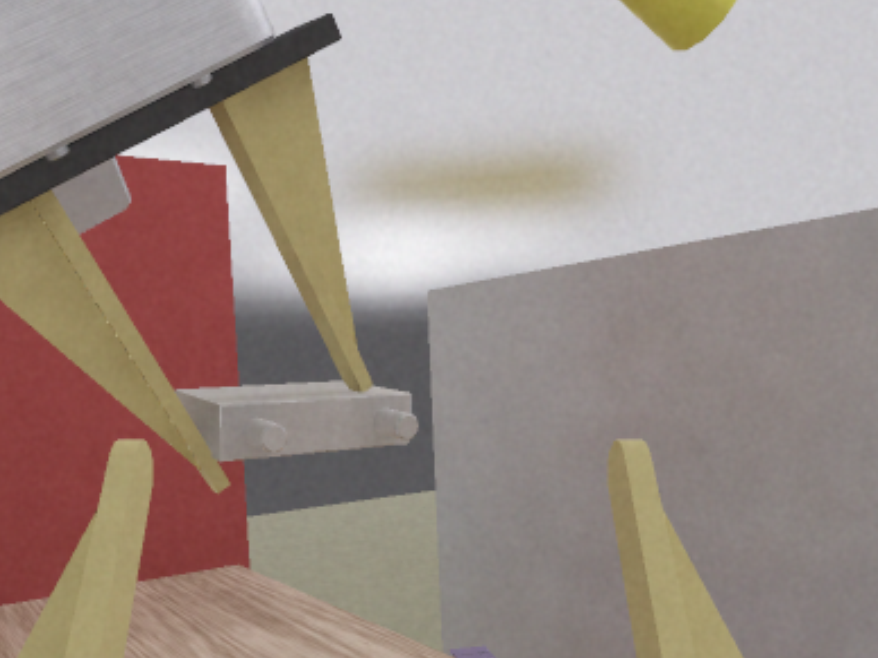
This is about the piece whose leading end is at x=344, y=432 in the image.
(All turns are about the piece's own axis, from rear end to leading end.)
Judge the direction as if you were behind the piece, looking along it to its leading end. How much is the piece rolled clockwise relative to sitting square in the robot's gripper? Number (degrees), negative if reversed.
-30
